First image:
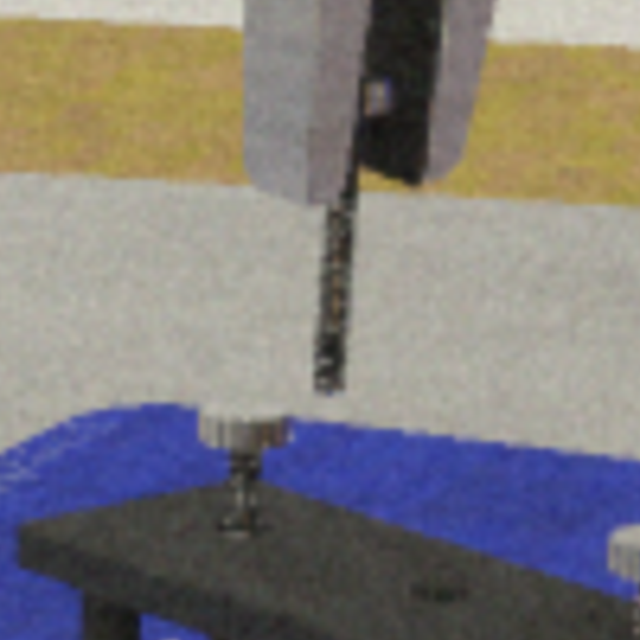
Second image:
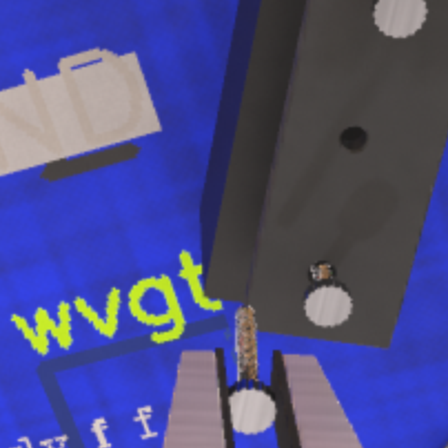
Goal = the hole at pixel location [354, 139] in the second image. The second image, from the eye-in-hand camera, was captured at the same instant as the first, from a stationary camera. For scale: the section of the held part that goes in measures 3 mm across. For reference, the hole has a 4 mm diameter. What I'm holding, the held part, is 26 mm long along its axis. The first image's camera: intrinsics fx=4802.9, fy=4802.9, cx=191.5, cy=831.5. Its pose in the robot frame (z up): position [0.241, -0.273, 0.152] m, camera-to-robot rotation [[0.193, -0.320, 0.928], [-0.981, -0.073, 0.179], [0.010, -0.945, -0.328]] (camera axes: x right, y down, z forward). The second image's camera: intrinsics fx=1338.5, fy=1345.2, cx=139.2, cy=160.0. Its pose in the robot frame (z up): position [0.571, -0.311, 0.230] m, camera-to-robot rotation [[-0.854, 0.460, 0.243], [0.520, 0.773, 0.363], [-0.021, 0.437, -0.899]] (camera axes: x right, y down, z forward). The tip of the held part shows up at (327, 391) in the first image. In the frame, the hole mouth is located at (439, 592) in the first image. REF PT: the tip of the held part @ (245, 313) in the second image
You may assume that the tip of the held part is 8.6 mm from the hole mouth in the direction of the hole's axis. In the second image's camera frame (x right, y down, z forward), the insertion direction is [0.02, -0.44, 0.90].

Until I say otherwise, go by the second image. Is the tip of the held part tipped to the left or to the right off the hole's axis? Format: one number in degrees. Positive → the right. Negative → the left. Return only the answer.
1.1
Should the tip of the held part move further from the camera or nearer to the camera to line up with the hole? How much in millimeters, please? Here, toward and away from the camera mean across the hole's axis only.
21.4 mm nearer
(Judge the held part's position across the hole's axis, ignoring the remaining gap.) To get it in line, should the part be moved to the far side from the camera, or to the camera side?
To the camera side, 21.4 mm.
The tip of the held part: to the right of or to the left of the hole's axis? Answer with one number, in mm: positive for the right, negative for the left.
-20.6
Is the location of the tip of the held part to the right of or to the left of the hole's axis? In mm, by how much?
20.6 mm left
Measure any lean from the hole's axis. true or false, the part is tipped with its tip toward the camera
false
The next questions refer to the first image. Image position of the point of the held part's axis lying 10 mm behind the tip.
(336, 271)
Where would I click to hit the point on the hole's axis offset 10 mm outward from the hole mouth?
(442, 465)
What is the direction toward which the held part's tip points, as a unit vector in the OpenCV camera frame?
[-0.06, 0.94, 0.34]
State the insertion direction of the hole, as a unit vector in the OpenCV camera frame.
[-0.01, 0.94, 0.33]
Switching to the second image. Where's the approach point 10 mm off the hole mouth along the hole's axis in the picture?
(362, 169)
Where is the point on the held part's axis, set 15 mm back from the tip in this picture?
(247, 367)
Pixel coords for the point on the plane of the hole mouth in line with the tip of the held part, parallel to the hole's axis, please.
(242, 284)
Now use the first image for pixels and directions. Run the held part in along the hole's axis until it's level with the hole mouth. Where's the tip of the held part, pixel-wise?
(325, 493)
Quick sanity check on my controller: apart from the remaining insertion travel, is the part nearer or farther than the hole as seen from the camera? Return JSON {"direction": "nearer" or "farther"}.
{"direction": "farther"}
